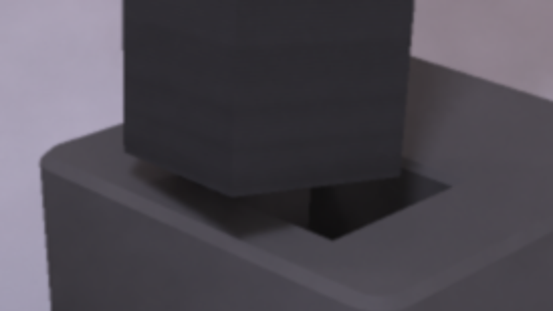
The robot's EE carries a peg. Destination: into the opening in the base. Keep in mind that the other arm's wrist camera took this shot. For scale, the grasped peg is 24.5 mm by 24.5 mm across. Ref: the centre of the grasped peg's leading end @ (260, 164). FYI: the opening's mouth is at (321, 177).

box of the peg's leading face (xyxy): [123, 136, 399, 197]
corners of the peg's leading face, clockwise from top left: (123, 152), (284, 136), (399, 176), (231, 197)
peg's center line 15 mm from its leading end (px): (264, 34)
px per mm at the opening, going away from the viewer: 3.1
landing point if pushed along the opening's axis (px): (259, 194)
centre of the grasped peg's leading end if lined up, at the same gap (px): (323, 147)
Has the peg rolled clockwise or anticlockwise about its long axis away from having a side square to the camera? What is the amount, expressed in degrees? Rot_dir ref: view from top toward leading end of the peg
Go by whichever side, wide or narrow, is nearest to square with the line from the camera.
anticlockwise, 34.7°
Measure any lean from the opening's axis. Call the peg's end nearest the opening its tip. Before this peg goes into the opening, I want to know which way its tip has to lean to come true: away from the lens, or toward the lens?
Away from the lens
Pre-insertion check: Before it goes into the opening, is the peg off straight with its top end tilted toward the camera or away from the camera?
Its top end is tilted 9.4° away from the camera.
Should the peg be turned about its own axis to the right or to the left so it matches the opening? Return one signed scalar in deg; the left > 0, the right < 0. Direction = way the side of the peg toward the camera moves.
-12.9
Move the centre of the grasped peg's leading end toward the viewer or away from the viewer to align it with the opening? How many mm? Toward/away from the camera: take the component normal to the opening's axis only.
away, 6.3 mm
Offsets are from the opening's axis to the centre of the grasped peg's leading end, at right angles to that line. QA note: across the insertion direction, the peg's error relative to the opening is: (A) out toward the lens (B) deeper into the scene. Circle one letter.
A
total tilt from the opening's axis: 9.4°
